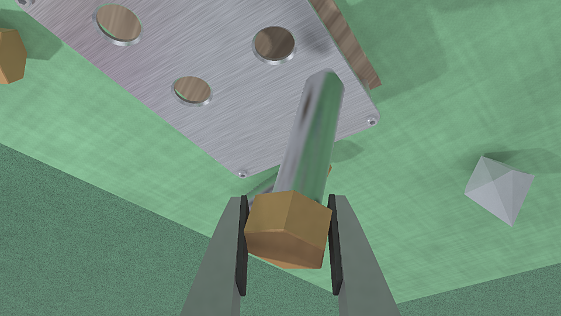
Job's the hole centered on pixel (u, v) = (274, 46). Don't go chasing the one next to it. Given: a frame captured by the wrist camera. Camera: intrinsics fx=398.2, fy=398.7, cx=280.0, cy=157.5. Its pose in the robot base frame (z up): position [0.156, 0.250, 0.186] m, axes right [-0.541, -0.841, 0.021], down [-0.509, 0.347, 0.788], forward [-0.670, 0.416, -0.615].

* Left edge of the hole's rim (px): (254, 48)
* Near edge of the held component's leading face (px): (328, 67)
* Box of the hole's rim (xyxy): [254, 28, 294, 62]
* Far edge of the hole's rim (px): (277, 62)
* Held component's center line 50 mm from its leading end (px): (307, 157)
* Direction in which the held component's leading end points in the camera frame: [0.23, -0.77, 0.59]
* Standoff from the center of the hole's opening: 8.5 mm
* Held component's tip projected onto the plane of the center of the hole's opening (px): (326, 60)
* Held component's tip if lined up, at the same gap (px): (274, 58)

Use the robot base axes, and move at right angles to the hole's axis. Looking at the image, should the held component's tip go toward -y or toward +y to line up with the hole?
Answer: +y

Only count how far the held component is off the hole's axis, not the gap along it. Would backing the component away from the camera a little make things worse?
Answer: Yes

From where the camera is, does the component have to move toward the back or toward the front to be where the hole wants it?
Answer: front

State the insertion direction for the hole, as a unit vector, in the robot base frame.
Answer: [0.00, 0.00, -1.00]

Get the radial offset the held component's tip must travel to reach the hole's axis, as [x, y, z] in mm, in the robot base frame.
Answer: [20.4, 15.8, 0.0]

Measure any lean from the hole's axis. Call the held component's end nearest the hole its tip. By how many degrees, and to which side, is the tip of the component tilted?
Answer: 15° to the right

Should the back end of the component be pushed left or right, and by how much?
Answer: Right, 15°
